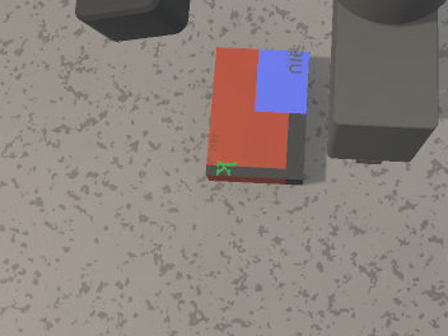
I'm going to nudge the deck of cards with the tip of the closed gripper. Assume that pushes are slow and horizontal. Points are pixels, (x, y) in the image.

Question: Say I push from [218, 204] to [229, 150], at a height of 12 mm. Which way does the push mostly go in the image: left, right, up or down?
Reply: up

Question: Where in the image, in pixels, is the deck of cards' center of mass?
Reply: [259, 115]

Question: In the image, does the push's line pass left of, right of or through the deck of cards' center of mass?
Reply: Left of it

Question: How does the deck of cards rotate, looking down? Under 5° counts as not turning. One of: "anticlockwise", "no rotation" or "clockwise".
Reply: clockwise
